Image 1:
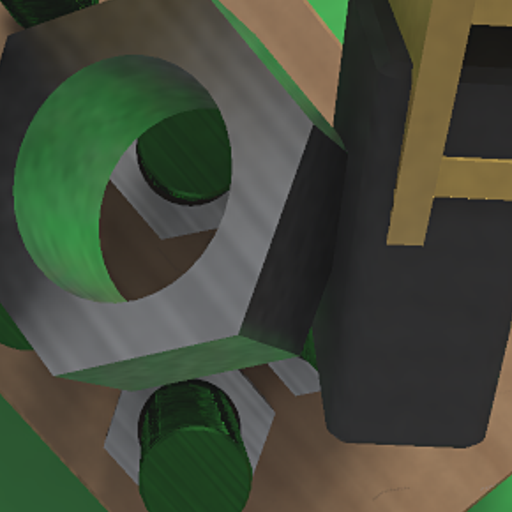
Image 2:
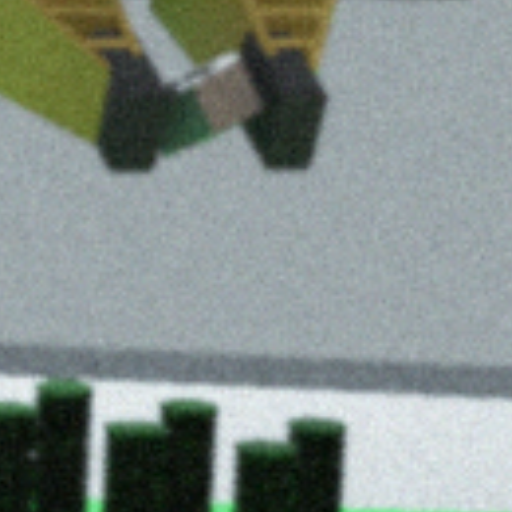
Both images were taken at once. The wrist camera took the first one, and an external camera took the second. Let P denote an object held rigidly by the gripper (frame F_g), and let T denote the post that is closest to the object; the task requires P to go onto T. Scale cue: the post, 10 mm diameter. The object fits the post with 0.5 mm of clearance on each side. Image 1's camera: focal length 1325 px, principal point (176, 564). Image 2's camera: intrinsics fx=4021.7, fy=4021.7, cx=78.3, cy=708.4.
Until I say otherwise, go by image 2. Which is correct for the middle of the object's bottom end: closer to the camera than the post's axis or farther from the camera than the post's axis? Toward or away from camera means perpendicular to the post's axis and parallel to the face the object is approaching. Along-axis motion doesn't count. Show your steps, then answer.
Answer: Lower end at (211, 132), post at (189, 403)
Gap along the axis ≈ 42.3 mm
Pushed straight on, it lands at (196, 412)
Its miss has a component of 8.5 px closer to the camera
Scale that way ≈ 1.39 px/mm
Offset = 8.5 / 1.39 = 6.1 mm
Answer: closer
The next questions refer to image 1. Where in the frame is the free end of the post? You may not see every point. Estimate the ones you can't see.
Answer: (198, 135)
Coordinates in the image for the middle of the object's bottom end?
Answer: (194, 218)
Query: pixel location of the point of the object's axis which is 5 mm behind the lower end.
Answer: (152, 197)
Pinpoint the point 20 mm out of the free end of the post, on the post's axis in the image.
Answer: (207, 119)
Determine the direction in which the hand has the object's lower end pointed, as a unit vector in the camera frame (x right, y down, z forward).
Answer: [0.41, -0.03, 0.91]
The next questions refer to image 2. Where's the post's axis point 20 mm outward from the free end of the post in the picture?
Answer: (195, 273)
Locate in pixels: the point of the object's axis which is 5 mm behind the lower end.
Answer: (197, 101)
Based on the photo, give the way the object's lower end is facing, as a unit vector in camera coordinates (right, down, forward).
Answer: [0.43, 0.87, 0.22]
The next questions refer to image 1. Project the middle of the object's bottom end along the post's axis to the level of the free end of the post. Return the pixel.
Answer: (181, 214)
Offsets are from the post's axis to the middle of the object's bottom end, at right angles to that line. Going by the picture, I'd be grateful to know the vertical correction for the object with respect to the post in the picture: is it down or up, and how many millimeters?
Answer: Up, 6.1 mm
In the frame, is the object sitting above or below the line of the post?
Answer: Below
